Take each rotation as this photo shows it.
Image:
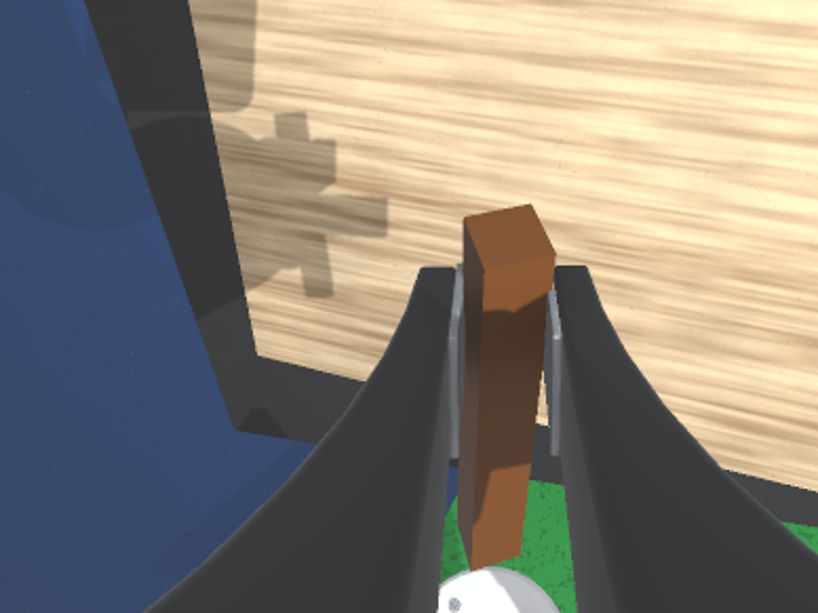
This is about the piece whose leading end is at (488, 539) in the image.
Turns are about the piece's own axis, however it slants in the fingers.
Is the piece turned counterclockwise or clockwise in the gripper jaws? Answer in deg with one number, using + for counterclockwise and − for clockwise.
18
